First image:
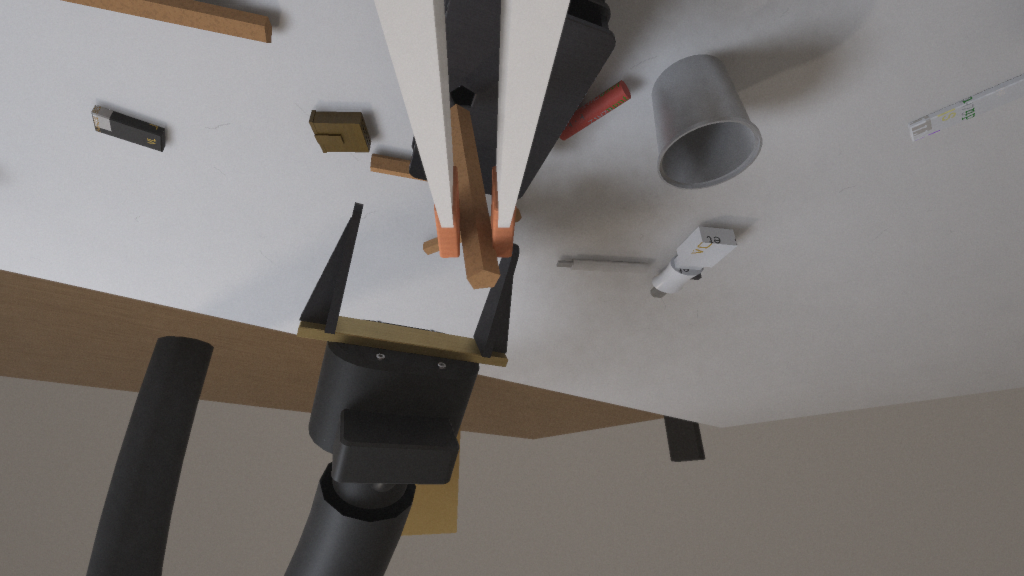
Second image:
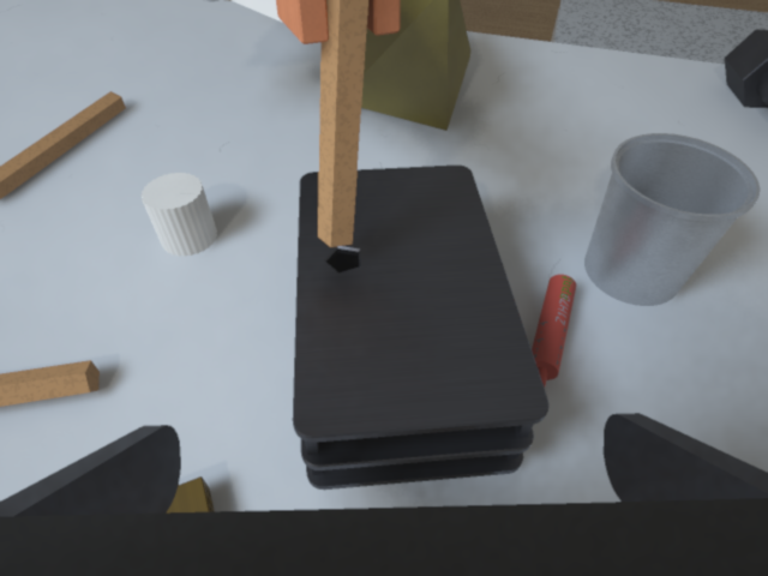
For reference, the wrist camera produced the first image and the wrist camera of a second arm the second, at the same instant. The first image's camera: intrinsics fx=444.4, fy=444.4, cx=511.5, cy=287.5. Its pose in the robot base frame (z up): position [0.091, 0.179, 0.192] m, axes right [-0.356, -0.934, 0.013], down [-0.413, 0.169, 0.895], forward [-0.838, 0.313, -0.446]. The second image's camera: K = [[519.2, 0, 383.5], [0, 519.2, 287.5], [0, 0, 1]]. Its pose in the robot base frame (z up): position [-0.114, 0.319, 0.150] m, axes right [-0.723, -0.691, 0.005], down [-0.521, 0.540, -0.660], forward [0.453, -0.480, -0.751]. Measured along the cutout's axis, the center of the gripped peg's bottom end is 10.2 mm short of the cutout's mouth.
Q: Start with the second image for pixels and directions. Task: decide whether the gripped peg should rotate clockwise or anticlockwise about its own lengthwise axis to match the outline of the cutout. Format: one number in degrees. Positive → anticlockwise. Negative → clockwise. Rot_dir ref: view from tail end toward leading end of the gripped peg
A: 1
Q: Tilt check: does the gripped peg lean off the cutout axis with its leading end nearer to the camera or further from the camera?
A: nearer
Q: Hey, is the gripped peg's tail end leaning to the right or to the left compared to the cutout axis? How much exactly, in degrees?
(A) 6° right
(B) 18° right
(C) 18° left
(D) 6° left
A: A
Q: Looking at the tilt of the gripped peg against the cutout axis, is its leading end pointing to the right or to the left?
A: left
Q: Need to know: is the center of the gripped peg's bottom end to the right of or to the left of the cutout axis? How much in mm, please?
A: 1.8 mm left
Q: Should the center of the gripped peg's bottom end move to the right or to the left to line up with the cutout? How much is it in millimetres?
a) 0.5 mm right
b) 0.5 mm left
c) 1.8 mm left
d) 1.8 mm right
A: d
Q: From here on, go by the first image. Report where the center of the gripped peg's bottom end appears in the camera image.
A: (457, 115)
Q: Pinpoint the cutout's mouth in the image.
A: (462, 97)
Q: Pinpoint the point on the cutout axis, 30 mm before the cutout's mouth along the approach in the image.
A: (459, 150)
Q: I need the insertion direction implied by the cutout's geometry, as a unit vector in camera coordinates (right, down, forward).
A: [-0.01, -0.89, 0.45]
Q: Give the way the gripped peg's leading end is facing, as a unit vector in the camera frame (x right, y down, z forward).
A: [-0.17, -0.82, 0.54]
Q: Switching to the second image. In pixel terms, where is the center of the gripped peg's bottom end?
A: (336, 237)
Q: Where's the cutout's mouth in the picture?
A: (344, 258)
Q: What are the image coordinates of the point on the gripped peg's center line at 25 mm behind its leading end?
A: (340, 158)
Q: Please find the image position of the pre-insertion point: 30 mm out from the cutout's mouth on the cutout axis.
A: (338, 180)
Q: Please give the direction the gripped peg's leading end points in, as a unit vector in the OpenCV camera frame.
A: [-0.09, 0.78, 0.62]
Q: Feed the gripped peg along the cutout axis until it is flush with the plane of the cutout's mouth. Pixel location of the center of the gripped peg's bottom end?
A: (338, 261)
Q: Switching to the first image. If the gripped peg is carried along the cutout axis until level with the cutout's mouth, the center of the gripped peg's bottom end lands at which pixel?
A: (458, 98)
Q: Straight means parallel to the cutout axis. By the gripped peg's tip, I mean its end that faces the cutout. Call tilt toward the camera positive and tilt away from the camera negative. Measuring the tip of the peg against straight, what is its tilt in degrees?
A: -8°
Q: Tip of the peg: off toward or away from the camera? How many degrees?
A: Away, 8°
